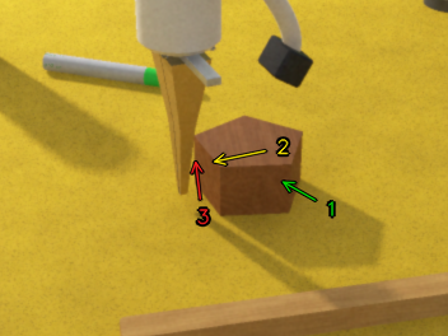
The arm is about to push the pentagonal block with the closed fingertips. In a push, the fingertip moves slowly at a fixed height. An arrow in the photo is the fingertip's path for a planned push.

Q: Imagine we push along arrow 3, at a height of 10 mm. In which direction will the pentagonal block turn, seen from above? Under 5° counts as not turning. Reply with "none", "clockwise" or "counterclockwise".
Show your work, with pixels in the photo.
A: The push goes from (200, 199) to (195, 162).
In the photo, it goes mostly up.
The center of mass is at (250, 166). Projected to the push's height, it's at (249, 178).
The push's line passes left of the center of mass.
Pushing up, left of the center of mass, turns it clockwise.
Answer: clockwise
